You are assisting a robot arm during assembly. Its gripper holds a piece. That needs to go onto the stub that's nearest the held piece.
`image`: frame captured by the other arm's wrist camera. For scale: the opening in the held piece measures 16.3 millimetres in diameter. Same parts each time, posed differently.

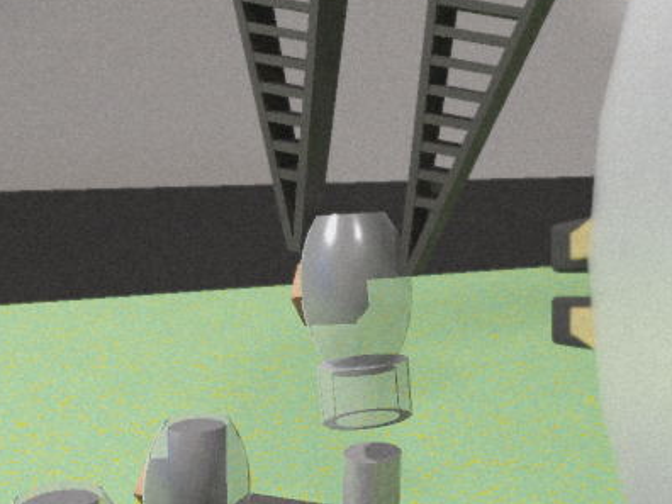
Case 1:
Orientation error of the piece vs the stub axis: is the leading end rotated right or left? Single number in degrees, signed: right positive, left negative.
+6.3

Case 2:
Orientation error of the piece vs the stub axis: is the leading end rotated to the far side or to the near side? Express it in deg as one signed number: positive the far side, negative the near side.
-6.7

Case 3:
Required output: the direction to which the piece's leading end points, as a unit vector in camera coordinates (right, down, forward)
[0.06, 0.99, 0.10]

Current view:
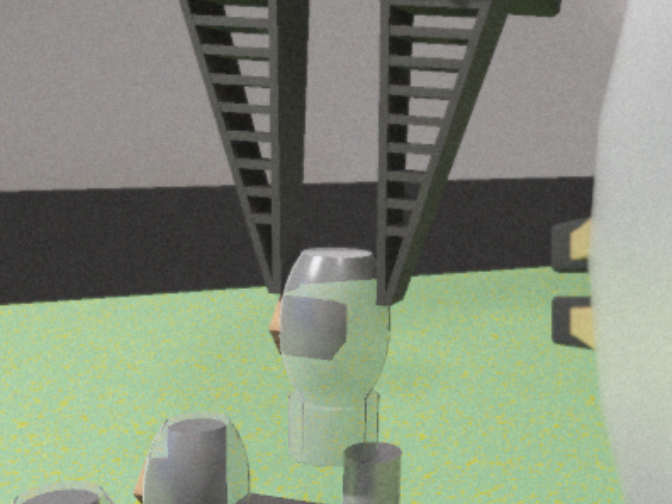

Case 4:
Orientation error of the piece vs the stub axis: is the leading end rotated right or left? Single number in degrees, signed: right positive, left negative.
+0.1

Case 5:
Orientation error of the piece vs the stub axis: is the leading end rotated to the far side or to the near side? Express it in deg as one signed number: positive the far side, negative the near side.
-0.1

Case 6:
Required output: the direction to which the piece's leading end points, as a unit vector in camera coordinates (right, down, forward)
[-0.07, 0.98, 0.19]

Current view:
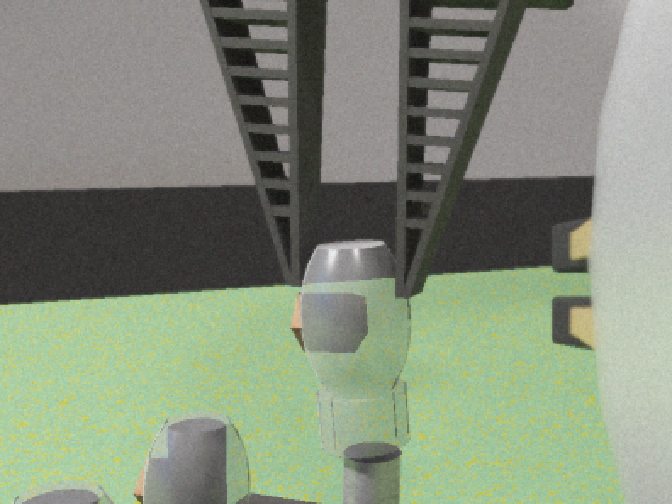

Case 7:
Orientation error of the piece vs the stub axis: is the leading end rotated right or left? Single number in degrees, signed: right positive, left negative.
+5.7

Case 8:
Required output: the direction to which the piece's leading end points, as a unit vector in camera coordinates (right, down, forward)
[0.03, 0.98, 0.20]

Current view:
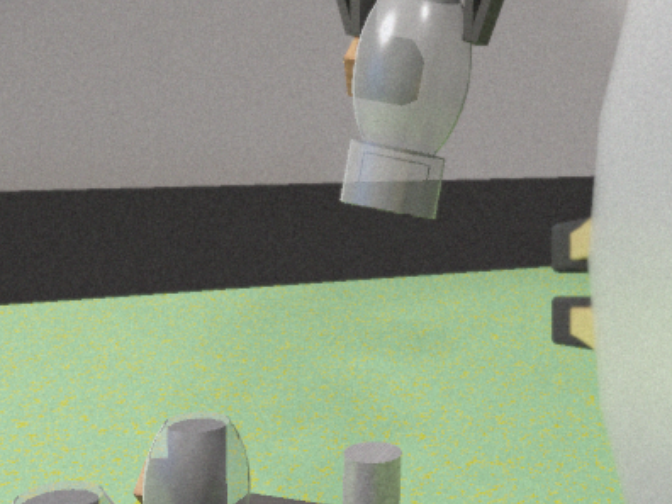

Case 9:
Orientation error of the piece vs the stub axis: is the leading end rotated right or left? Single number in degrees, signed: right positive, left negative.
-8.2

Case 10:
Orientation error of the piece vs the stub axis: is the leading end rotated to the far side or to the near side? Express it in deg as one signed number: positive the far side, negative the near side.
-4.4

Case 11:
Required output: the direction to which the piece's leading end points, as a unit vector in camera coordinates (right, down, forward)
[-0.19, 0.98, 0.08]

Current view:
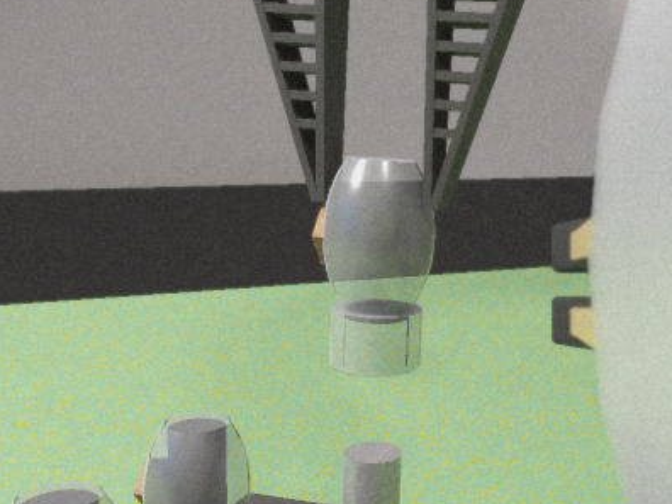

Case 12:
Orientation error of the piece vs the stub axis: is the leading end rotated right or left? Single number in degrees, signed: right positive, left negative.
0.0

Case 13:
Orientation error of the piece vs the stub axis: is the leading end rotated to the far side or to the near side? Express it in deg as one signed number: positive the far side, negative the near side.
0.0

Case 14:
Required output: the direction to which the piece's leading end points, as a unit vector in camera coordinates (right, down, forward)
[-0.07, 0.98, 0.19]

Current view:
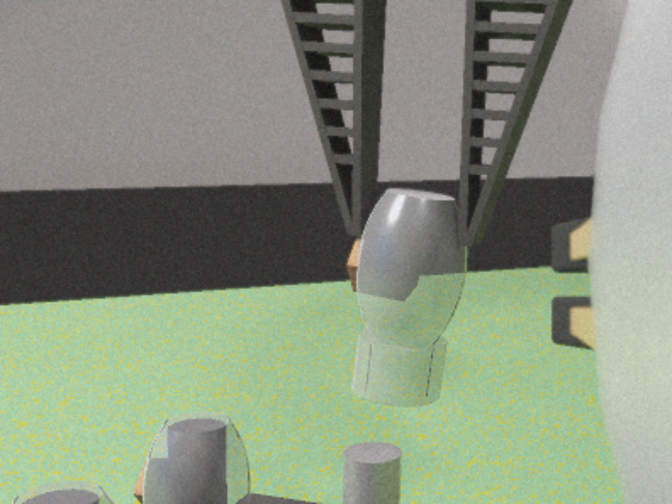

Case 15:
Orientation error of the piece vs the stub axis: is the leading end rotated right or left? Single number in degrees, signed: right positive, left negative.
-4.8

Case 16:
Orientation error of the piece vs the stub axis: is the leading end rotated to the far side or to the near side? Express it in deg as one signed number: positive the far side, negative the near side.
+2.0

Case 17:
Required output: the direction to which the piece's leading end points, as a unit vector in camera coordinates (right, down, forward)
[-0.16, 0.97, 0.20]

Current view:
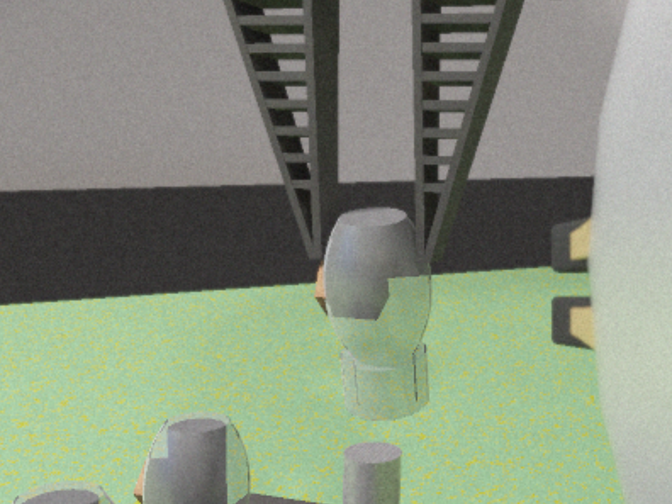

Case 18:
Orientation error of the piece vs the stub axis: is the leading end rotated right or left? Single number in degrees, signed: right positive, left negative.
+5.7

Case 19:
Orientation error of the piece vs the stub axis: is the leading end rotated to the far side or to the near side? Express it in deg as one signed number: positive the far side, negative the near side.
+10.2

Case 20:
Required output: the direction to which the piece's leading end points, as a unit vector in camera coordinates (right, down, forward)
[0.00, 0.93, 0.37]

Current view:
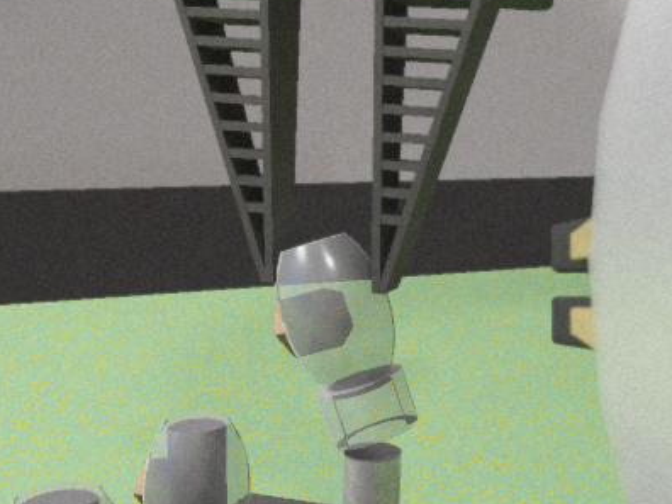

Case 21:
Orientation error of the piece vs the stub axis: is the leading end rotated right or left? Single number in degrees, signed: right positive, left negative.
+19.4

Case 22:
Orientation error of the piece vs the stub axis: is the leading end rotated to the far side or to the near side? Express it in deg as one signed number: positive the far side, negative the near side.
-5.5

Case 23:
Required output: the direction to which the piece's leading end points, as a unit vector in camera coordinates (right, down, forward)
[0.28, 0.95, 0.16]
